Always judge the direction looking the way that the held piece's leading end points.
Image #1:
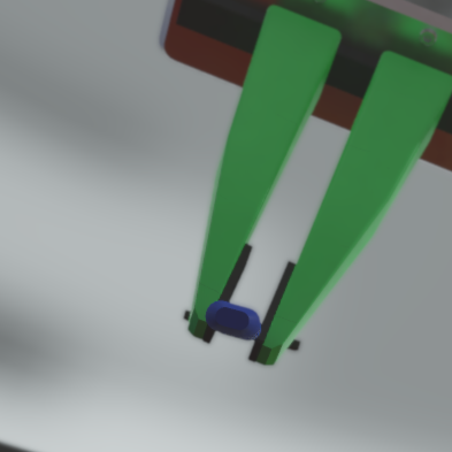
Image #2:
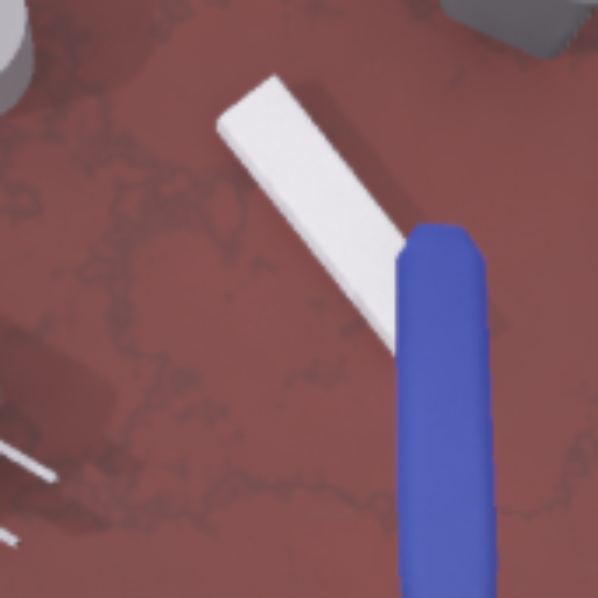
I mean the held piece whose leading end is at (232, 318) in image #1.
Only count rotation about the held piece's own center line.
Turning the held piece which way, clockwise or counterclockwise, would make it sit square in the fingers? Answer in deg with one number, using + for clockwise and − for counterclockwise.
-7

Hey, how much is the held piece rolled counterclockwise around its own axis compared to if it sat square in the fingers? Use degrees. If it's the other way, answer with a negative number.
-7

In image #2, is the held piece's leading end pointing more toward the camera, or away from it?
away

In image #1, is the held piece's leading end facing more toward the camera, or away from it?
toward
